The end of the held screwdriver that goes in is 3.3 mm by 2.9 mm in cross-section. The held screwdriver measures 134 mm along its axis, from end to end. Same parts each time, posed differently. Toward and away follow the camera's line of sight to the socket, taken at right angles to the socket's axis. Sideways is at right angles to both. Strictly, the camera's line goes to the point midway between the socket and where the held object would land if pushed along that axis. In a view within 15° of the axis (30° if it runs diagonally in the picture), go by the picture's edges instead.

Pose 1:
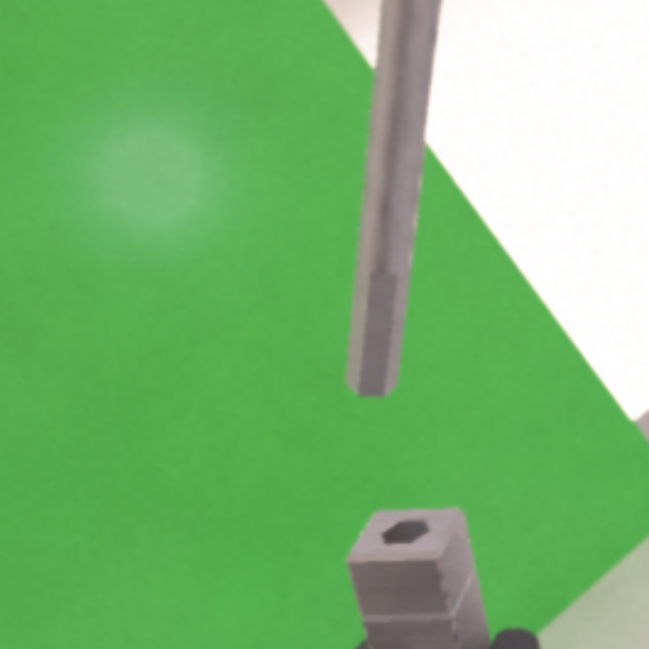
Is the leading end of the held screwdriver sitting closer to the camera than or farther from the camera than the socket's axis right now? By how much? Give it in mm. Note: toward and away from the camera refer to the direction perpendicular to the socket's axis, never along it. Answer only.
closer, 1 mm

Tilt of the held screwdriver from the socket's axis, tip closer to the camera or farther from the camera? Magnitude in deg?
farther, 15.2 deg

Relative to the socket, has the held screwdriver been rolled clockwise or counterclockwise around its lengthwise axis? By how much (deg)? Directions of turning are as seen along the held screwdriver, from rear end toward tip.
counterclockwise, 18.7 deg

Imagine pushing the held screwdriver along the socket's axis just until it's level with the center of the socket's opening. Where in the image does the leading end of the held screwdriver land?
(406, 539)

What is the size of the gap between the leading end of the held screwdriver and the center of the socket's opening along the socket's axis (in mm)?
12 mm

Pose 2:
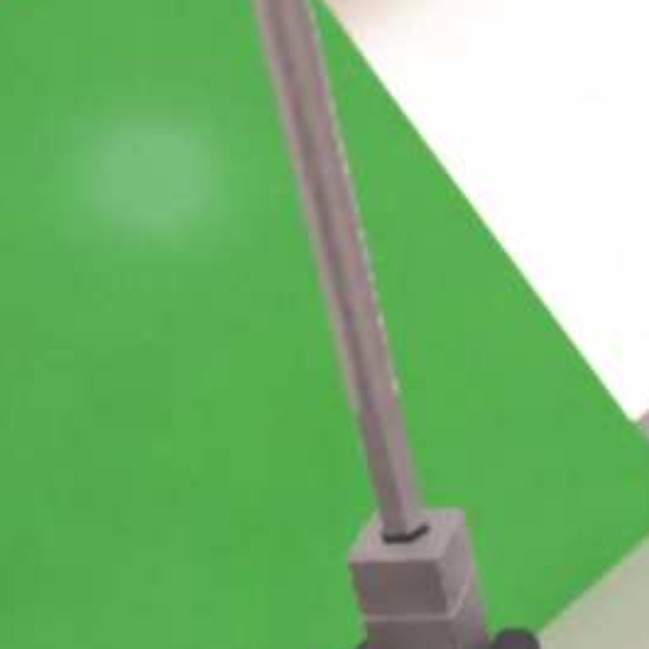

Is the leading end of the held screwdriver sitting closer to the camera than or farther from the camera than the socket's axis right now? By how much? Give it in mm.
0 mm

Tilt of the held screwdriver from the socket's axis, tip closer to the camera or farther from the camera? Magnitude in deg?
0.0 deg

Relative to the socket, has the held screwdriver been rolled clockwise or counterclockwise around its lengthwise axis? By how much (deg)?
0.0 deg

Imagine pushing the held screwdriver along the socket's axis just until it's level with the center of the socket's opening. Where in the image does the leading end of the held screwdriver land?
(404, 530)

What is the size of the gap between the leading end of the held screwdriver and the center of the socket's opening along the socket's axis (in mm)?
0 mm

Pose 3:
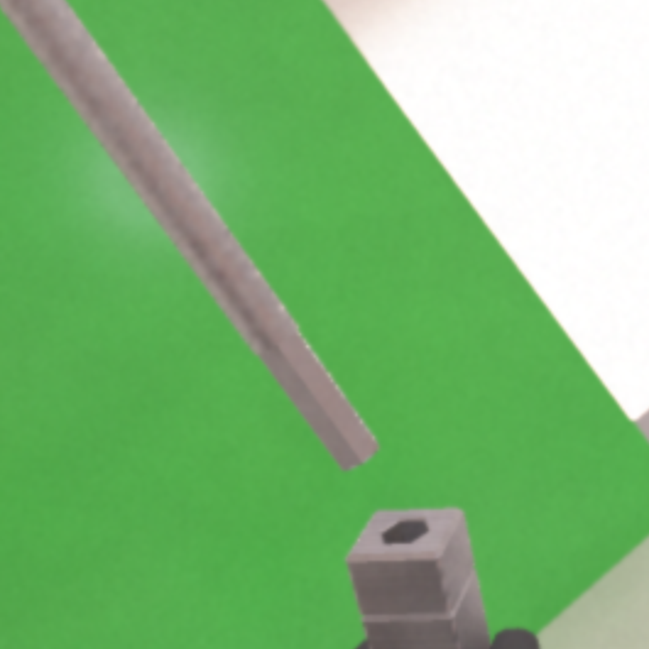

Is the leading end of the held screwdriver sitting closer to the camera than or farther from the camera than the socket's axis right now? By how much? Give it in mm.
farther, 1 mm

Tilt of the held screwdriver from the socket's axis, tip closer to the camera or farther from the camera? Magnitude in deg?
closer, 11.1 deg

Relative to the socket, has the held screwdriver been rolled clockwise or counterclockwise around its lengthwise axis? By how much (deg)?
clockwise, 1.5 deg

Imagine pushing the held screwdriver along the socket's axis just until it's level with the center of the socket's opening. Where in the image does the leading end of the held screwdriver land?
(379, 531)

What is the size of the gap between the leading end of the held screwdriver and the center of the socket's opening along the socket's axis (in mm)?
6 mm

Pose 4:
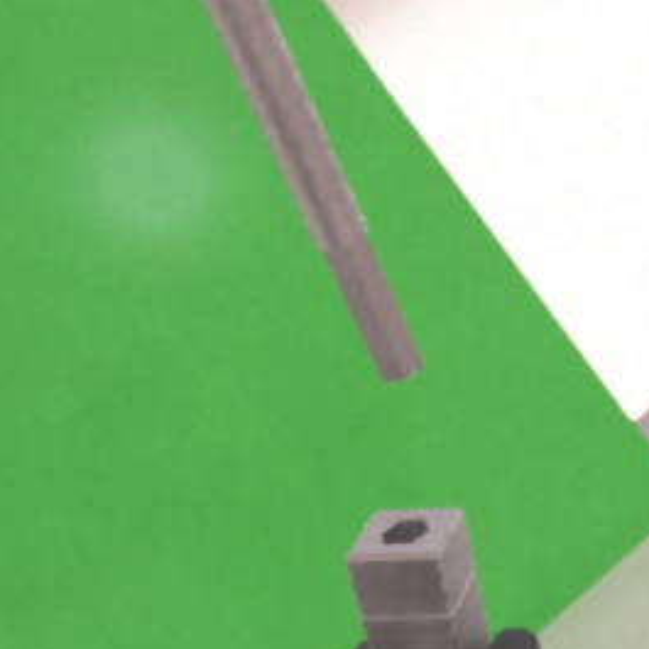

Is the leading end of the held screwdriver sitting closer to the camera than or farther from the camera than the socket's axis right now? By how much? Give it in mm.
closer, 2 mm

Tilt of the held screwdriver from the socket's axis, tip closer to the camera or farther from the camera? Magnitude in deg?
0.0 deg

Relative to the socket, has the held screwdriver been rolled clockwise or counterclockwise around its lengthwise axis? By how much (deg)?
clockwise, 1.4 deg

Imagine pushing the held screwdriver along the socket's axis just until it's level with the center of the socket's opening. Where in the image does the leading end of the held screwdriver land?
(439, 535)

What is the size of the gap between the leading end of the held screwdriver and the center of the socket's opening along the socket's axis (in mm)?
13 mm

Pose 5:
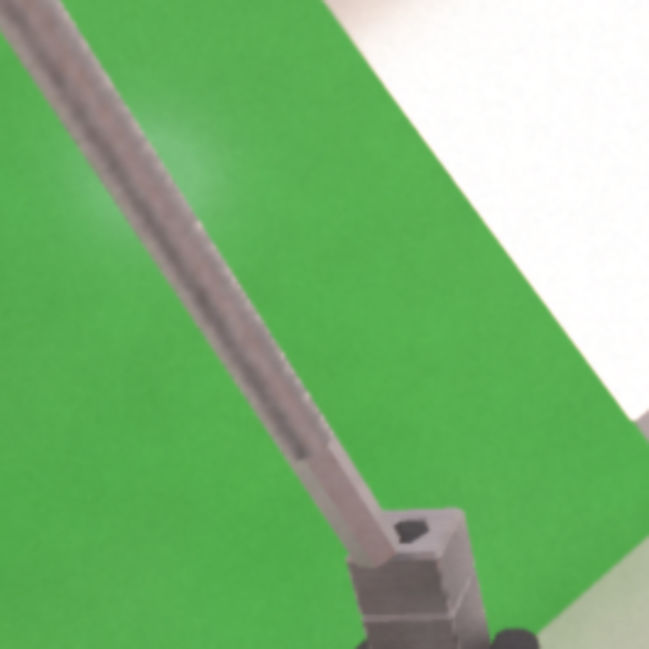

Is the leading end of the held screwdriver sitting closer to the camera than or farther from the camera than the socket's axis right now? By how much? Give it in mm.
closer, 3 mm

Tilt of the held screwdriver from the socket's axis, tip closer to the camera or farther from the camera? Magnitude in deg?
farther, 2.6 deg

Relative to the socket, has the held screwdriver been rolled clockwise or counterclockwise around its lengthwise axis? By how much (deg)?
clockwise, 20.3 deg

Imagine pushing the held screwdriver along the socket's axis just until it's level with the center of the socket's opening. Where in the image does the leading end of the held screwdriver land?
(382, 560)

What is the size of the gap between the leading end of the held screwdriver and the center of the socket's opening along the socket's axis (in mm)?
1 mm

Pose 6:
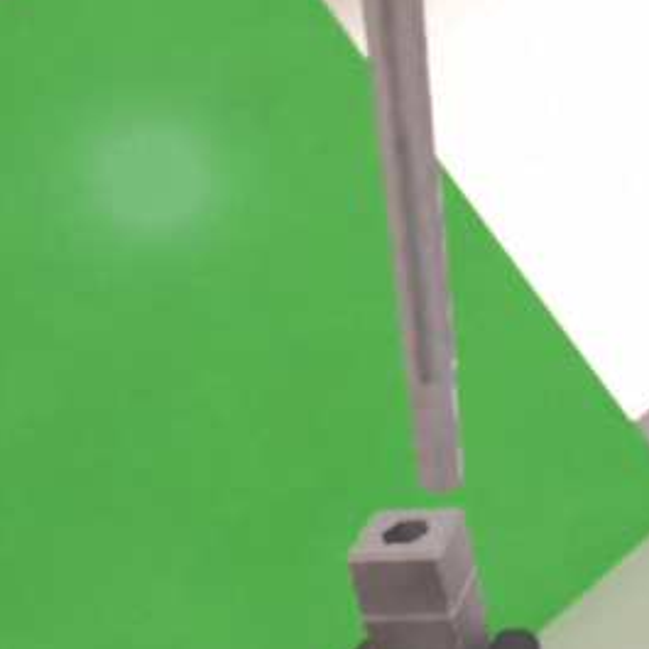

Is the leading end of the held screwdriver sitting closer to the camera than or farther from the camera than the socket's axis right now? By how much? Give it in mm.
closer, 2 mm

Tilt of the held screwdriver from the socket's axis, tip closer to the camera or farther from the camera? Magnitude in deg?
farther, 15.2 deg

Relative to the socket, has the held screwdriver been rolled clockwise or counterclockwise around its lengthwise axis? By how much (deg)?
clockwise, 18.0 deg

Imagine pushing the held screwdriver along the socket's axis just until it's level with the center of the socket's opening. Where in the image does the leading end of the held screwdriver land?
(451, 530)

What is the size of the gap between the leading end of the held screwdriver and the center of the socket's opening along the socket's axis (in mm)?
4 mm

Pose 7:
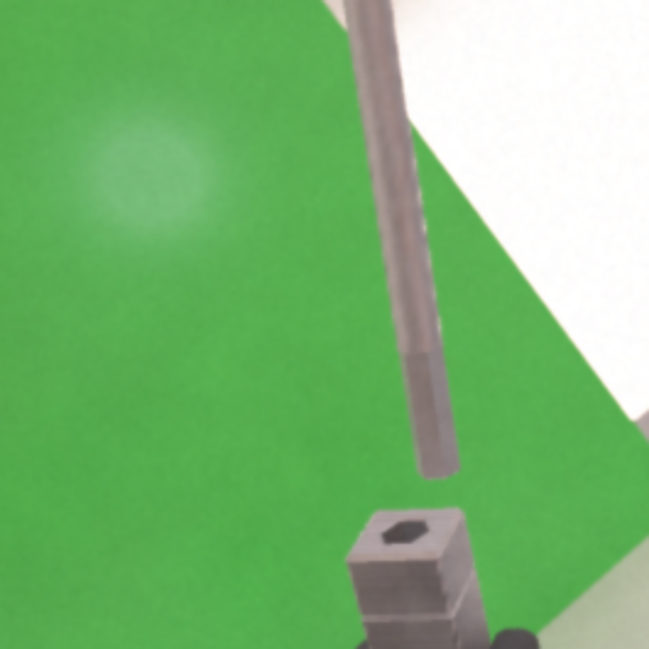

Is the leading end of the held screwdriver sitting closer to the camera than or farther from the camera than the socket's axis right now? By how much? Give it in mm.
farther, 7 mm

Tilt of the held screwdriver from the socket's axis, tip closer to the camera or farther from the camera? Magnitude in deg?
closer, 9.3 deg

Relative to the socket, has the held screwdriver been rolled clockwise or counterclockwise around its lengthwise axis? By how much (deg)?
counterclockwise, 5.9 deg

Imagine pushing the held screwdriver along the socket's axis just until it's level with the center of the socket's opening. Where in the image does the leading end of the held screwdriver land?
(440, 477)

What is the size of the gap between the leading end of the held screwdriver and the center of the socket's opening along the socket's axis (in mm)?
0 mm

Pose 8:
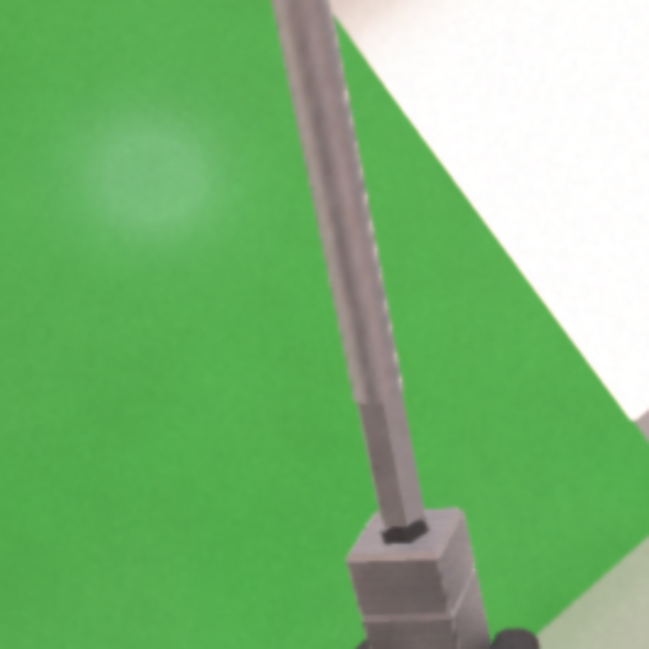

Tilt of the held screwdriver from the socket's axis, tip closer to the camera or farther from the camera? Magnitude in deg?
farther, 0.7 deg

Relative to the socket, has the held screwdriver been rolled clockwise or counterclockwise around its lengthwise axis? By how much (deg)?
counterclockwise, 0.7 deg

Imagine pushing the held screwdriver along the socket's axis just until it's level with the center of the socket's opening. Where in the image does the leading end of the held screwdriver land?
(405, 530)

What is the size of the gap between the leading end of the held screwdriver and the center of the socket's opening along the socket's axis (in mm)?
1 mm
